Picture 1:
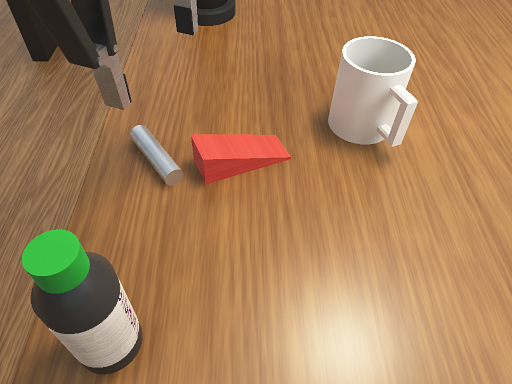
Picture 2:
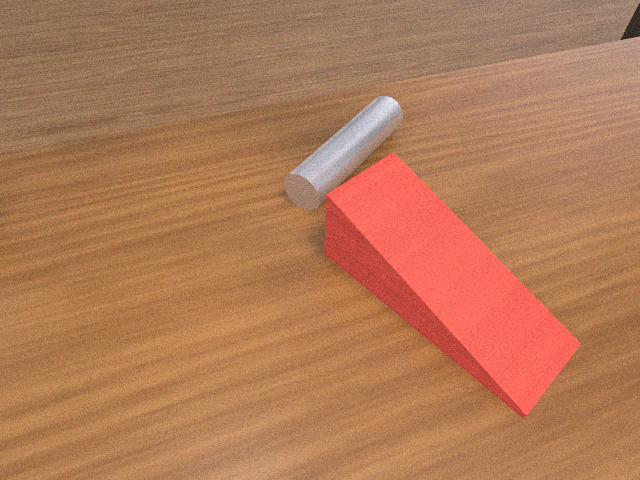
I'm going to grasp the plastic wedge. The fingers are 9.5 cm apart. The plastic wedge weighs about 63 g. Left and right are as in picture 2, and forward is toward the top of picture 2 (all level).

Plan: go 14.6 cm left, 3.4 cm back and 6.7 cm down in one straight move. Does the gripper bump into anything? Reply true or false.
true
